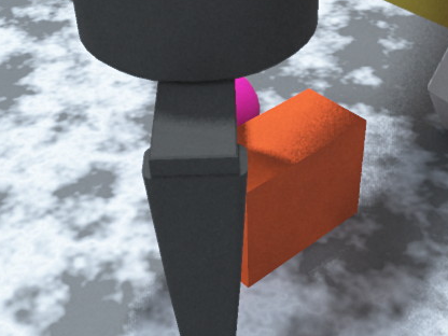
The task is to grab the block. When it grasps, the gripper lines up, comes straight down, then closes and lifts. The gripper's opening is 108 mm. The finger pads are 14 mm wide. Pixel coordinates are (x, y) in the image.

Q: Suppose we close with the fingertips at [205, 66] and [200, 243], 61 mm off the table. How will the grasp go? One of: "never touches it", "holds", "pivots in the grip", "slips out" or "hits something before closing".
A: never touches it
